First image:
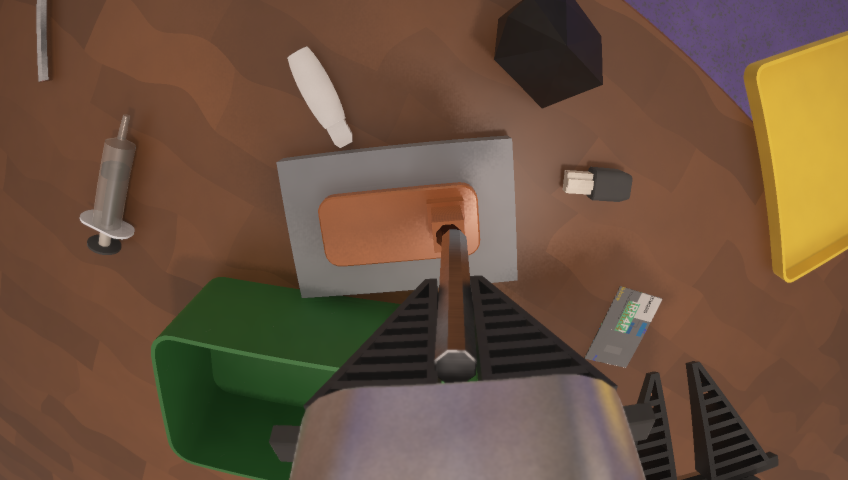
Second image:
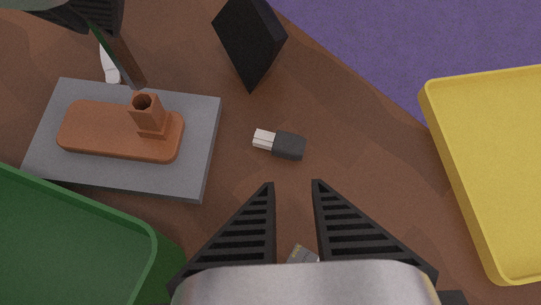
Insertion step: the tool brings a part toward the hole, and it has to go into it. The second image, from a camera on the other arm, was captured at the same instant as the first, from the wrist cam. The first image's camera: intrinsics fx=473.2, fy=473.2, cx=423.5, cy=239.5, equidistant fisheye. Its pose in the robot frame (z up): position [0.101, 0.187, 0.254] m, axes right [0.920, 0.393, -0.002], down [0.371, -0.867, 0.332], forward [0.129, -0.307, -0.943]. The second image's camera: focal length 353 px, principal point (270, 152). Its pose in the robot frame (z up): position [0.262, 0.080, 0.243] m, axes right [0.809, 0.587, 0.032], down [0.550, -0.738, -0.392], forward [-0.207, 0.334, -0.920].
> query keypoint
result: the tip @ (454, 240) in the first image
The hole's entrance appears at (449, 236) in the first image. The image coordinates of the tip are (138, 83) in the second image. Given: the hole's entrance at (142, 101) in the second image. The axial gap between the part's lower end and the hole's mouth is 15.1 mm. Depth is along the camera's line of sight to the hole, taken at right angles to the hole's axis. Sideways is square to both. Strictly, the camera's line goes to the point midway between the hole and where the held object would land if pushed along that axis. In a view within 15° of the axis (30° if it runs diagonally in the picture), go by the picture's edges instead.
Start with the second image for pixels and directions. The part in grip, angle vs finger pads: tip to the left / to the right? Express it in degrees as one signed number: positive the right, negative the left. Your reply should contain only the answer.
1
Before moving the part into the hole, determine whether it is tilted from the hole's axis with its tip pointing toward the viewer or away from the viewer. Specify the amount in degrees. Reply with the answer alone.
Toward, 2 degrees
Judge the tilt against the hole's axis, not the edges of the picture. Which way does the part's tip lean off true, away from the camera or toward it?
Toward
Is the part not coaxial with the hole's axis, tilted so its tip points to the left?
No
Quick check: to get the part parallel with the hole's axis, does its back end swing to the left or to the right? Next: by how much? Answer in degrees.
Right, 2 degrees
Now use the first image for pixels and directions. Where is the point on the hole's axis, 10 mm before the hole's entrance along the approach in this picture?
(450, 244)
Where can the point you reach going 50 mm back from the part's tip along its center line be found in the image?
(454, 294)
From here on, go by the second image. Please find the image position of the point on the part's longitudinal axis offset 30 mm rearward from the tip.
(116, 48)
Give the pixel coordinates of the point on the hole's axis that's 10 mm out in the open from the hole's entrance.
(136, 92)
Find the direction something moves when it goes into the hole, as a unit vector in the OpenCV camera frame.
[-0.03, 0.39, 0.92]
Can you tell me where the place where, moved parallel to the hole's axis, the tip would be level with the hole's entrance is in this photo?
(146, 97)
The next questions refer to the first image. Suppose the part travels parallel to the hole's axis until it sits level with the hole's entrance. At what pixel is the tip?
(452, 229)
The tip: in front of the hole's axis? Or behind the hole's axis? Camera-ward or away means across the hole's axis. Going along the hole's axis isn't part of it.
In front
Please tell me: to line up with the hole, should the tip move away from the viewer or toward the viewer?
Away
